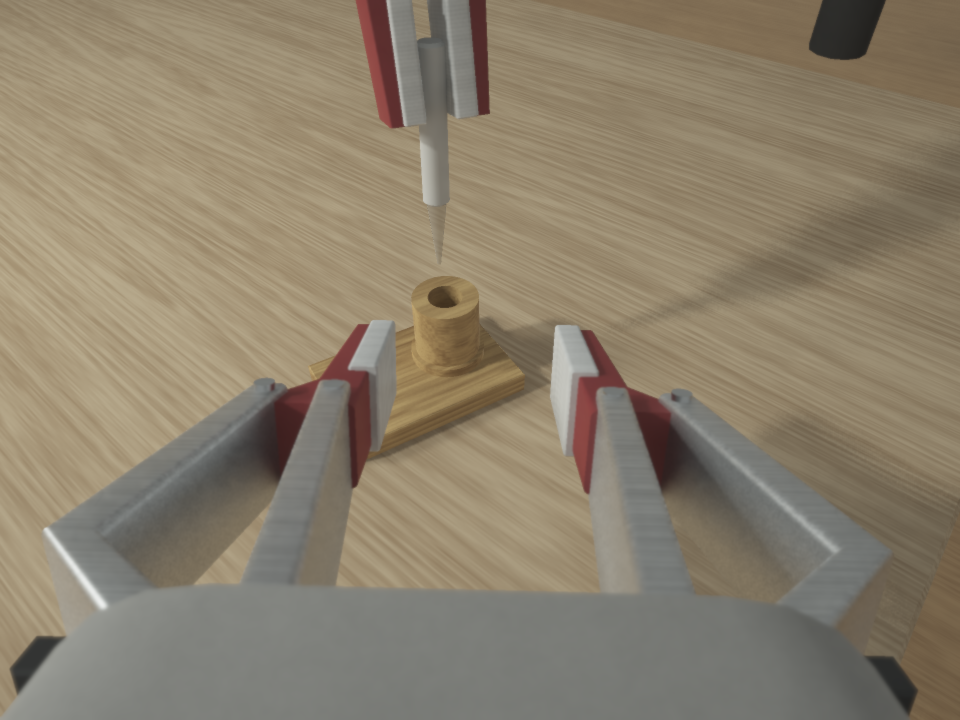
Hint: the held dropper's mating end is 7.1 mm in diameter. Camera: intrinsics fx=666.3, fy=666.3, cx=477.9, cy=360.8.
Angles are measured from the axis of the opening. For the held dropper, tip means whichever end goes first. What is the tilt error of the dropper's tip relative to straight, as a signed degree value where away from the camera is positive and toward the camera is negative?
-5°
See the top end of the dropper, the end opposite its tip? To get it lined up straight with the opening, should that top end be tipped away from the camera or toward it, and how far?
Toward the camera, 5 degrees.
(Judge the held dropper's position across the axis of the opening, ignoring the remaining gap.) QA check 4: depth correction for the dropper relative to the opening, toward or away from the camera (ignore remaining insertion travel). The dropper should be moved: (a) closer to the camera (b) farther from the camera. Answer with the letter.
b
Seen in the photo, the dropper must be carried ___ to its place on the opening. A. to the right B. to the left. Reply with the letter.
A
